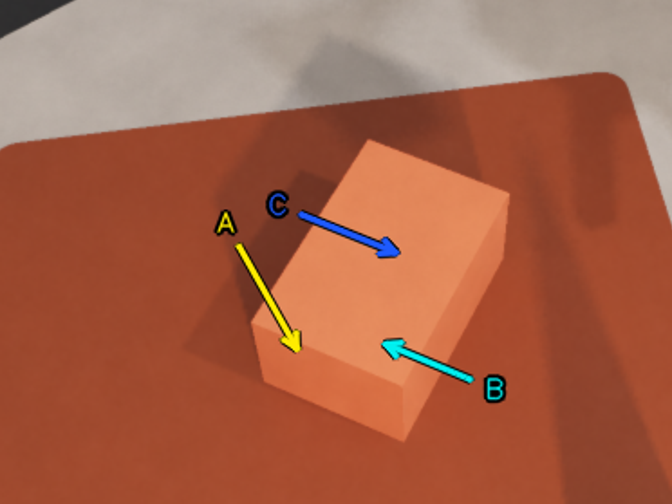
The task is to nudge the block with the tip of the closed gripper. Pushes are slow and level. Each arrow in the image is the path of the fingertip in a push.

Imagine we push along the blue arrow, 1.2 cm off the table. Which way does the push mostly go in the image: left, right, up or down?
right

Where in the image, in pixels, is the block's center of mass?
(385, 288)

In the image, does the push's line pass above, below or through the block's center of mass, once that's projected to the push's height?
Above it

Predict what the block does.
It slides, and turns clockwise by about 25° (seen from above).
